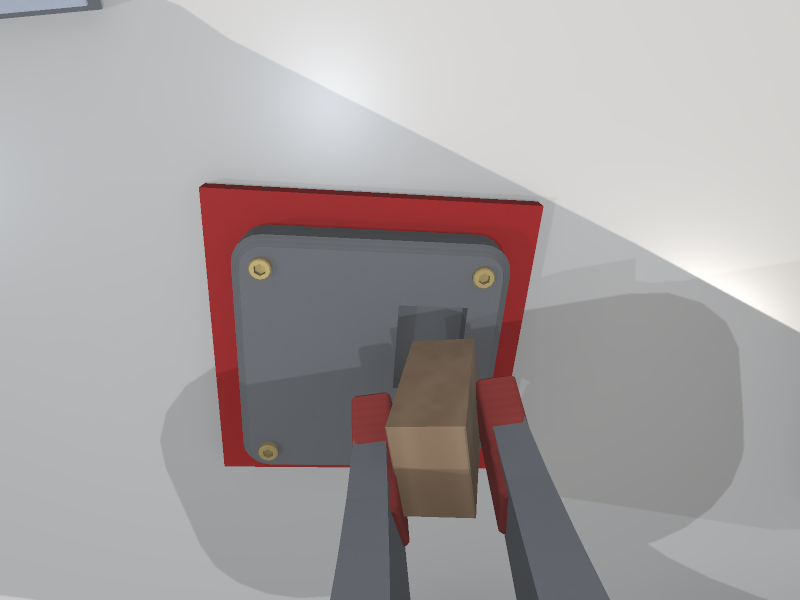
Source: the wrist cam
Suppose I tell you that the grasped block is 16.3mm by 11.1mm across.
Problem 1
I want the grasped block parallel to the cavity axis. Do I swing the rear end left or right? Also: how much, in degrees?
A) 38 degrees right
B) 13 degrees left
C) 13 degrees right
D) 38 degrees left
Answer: C
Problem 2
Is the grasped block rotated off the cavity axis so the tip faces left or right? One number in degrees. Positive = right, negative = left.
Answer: 13
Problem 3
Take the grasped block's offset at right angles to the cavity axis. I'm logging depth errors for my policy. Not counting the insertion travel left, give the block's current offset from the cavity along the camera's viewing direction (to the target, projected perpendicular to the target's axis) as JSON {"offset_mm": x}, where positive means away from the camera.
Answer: {"offset_mm": 4.5}
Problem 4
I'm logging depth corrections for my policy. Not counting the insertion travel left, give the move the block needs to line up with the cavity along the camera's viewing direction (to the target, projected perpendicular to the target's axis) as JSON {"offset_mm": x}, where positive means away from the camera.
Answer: {"offset_mm": -4.5}
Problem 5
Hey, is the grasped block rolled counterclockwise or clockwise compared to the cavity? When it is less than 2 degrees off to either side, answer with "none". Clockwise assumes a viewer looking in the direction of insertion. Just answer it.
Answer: Counterclockwise
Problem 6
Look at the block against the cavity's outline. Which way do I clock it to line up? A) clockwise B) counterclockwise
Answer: A
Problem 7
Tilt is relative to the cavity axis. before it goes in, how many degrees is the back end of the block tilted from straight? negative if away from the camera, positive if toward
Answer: +4°
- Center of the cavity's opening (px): (429, 349)
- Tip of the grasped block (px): (447, 377)
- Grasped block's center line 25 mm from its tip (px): (432, 470)
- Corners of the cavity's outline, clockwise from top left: (398, 305), (467, 307), (456, 389), (392, 387)
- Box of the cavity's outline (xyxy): [392, 305, 467, 389]
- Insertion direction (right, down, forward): [-0.06, -0.41, 0.91]
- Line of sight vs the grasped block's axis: 32 degrees
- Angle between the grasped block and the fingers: 27 degrees
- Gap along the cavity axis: 4.3 mm
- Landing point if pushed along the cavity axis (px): (444, 365)
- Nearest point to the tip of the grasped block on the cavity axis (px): (431, 360)
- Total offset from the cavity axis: 4.9 mm
